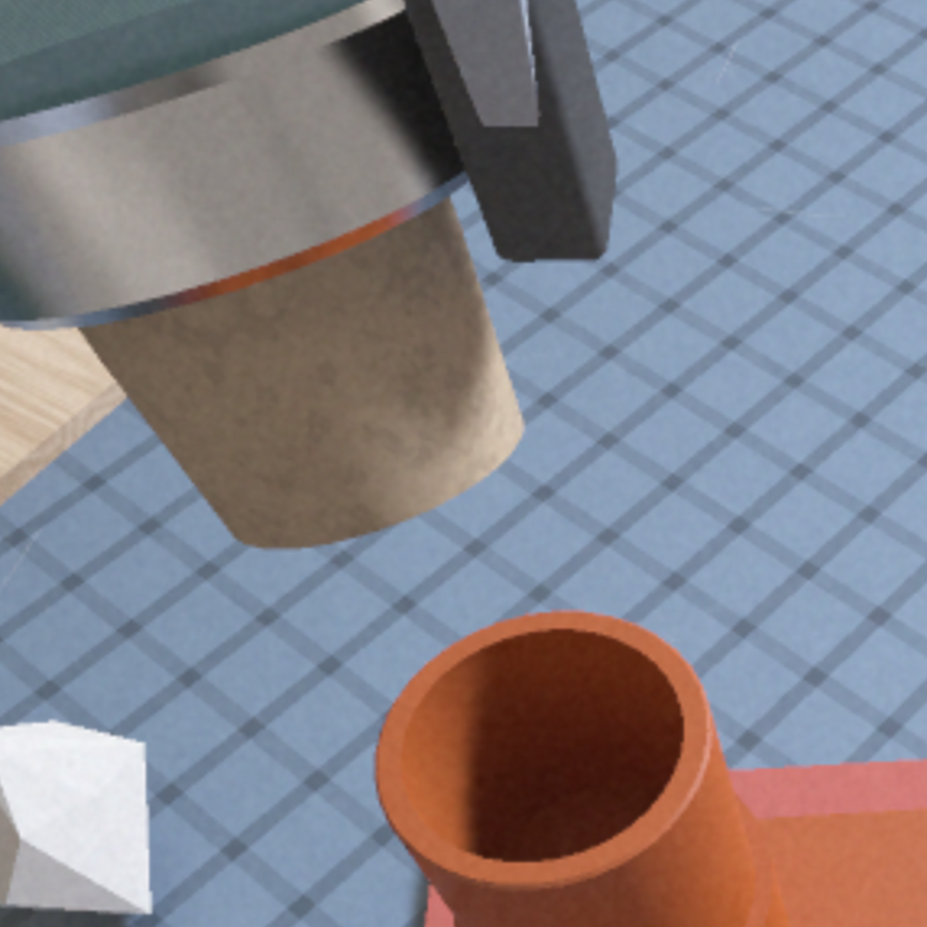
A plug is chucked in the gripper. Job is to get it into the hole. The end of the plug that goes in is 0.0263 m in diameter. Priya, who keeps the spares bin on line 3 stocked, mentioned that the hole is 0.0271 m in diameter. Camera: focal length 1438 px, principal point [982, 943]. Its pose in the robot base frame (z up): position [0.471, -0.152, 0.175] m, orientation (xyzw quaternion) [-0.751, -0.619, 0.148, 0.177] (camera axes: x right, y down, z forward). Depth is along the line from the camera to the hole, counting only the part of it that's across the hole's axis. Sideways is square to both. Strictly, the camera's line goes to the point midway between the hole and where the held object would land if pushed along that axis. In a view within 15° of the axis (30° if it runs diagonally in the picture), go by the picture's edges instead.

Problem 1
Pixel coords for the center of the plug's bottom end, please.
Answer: [377, 470]
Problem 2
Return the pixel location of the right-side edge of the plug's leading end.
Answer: [519, 415]
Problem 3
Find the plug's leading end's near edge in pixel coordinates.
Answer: [401, 522]
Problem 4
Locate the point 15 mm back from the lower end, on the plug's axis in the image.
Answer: [274, 271]
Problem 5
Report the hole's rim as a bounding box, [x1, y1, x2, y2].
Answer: [400, 629, 683, 862]
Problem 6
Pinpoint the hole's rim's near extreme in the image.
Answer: [596, 846]
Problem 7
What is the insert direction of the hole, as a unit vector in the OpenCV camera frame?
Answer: [0.00, 0.45, 0.89]
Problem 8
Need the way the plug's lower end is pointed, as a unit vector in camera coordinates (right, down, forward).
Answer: [0.20, 0.71, 0.68]
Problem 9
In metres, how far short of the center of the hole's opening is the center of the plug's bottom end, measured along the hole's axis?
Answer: 0.032 m
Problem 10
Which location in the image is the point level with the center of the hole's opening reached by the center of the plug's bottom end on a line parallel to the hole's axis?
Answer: [502, 715]
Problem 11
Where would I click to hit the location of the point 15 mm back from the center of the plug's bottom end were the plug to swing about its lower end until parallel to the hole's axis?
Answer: [293, 306]
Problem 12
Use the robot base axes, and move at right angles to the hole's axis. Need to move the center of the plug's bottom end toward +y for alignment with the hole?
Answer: Yes
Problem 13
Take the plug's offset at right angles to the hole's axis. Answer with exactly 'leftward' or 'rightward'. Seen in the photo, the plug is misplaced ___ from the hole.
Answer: leftward
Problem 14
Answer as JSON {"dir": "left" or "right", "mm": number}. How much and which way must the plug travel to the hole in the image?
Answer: {"dir": "right", "mm": 2}
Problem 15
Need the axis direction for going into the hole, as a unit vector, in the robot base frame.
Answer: [0.00, 0.00, -1.00]
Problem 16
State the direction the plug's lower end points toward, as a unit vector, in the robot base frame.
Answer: [0.36, 0.13, -0.92]
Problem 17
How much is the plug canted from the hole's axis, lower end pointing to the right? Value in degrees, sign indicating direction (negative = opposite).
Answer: 1
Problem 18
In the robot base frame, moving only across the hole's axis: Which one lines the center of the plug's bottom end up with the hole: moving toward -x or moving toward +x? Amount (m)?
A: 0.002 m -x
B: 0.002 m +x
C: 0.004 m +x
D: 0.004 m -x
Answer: C
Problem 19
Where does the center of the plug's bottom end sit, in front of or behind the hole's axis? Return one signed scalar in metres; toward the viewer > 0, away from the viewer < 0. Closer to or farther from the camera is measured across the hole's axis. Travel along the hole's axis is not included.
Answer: -0.005
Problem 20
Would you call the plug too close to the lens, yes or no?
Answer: No
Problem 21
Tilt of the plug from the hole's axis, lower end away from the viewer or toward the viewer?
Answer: Toward
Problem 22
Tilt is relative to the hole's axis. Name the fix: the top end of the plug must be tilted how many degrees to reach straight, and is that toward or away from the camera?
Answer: 22 degrees toward the camera
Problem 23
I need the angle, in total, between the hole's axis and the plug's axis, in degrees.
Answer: 22
